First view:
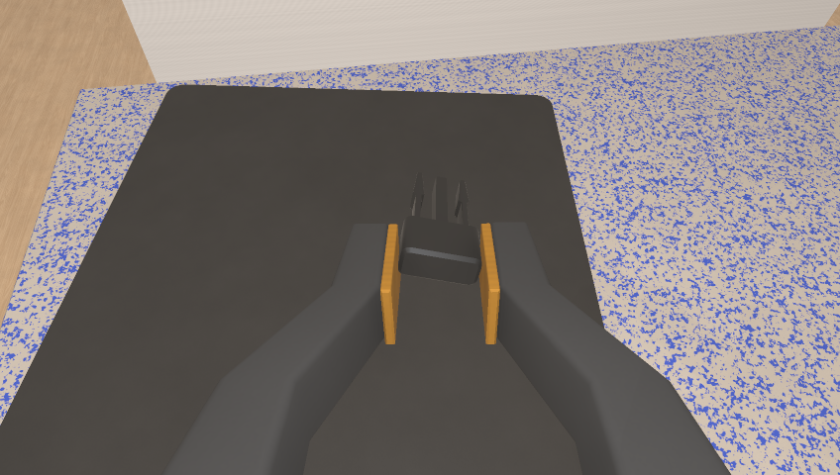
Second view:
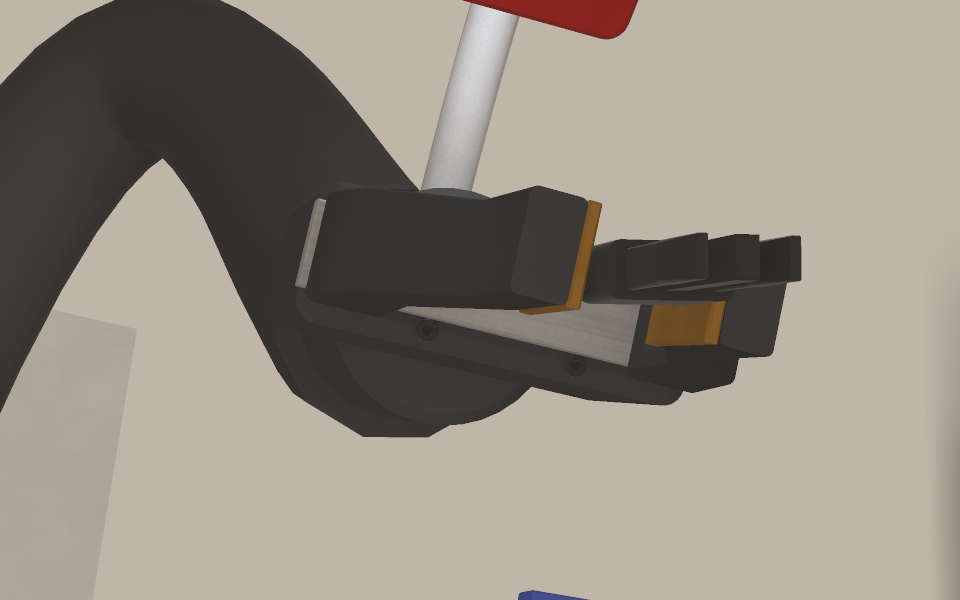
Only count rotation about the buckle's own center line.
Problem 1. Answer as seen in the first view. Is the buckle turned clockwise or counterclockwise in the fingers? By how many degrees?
13 deg clockwise
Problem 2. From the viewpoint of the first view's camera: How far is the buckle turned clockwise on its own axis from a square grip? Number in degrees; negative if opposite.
+13
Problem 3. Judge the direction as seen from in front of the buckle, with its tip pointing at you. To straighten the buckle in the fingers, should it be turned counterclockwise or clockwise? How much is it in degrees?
13 deg clockwise
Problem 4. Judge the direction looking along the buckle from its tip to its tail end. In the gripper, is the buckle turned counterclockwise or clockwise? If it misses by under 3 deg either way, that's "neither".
Counterclockwise
